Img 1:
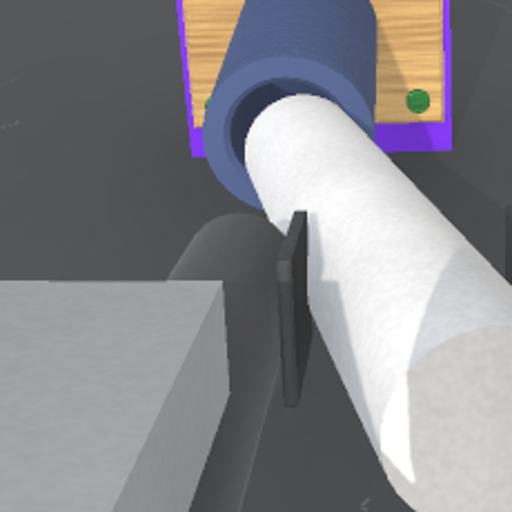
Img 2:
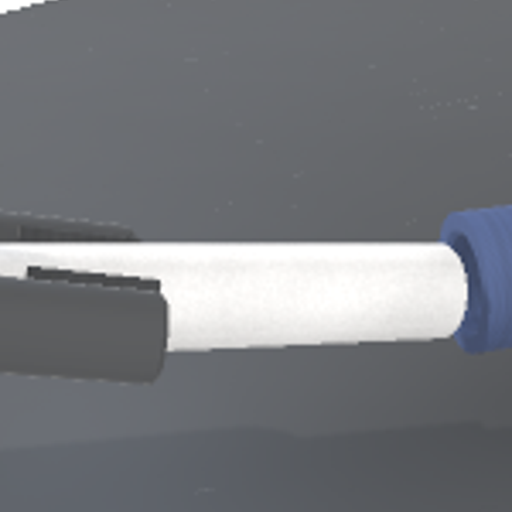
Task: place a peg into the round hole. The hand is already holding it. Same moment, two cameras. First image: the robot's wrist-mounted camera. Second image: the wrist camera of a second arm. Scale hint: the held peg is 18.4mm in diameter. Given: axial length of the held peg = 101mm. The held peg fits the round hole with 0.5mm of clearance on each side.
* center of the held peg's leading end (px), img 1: (302, 151)
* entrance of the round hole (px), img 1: (287, 138)
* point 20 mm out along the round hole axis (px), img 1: (277, 193)
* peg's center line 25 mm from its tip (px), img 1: (329, 191)
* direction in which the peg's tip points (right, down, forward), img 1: [-0.20, -0.17, 0.97]
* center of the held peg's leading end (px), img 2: (439, 291)
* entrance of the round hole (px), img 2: (462, 283)
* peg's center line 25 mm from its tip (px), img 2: (328, 293)
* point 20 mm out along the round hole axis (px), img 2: (365, 297)
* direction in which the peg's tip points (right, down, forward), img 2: [0.85, -0.05, 0.53]
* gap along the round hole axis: 6 mm
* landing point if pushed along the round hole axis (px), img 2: (467, 287)
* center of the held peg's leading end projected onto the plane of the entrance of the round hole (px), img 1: (304, 136)
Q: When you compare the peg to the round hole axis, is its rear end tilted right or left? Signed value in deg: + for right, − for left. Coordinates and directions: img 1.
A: 10
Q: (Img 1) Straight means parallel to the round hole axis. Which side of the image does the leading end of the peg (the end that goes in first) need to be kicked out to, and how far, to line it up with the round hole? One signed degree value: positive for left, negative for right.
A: -10°
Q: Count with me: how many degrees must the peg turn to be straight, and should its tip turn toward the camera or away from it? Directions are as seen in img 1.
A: 14 degrees, toward the camera.
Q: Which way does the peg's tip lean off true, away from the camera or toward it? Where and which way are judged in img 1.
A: Away
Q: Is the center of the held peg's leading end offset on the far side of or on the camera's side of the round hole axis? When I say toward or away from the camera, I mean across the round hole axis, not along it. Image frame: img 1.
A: camera's side
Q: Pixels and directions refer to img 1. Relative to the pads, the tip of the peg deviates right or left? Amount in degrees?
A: 13° left
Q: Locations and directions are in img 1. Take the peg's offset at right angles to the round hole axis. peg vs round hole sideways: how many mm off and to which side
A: 3 mm, right
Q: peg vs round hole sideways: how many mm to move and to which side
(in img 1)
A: 3 mm, left
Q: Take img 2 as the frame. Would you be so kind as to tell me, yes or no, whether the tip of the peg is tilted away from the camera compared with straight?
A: Yes
